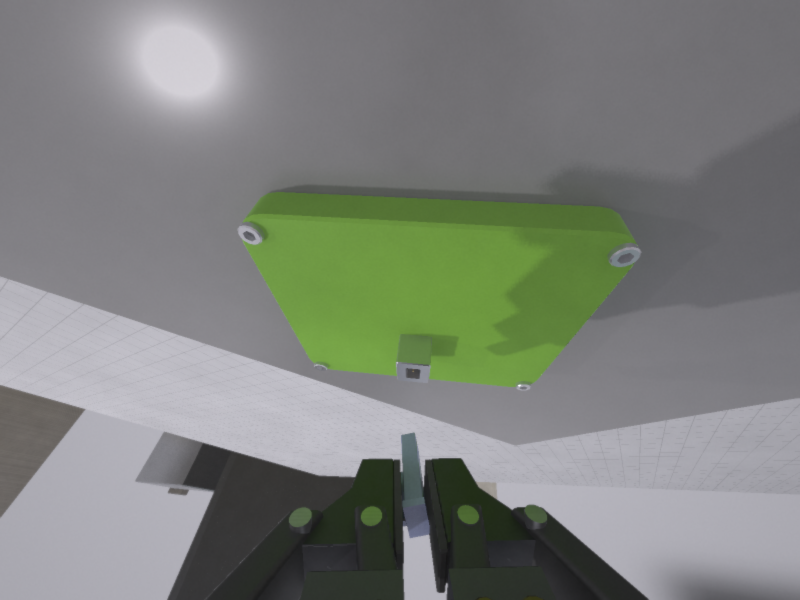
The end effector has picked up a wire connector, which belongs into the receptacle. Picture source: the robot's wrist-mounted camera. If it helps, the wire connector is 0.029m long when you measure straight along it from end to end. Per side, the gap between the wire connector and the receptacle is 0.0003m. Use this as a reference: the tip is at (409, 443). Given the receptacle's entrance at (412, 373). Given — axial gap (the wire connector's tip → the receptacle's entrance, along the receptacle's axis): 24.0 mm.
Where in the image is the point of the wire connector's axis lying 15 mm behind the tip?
(413, 476)

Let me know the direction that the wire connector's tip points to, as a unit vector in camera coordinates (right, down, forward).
[-0.04, -0.21, 0.98]

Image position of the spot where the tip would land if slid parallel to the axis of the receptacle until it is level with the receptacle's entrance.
(415, 378)

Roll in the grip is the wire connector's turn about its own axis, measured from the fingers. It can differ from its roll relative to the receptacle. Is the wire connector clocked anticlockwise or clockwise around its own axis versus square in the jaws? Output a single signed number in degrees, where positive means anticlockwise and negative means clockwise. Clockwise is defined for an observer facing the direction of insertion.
+12

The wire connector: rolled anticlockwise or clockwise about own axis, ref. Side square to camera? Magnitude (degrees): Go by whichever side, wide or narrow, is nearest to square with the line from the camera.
6° anticlockwise

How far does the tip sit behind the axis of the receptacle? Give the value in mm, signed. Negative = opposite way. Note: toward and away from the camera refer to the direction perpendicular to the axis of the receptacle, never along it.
+4

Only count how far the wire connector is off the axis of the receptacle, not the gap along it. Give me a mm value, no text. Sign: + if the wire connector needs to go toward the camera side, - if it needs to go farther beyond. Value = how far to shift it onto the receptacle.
4

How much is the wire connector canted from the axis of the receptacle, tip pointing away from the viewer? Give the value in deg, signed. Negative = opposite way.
+40

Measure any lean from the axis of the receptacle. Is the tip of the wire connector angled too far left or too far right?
Too far left

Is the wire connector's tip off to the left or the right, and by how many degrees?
The left, 7°

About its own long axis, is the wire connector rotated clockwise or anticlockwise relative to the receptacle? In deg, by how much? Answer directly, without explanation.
11° anticlockwise
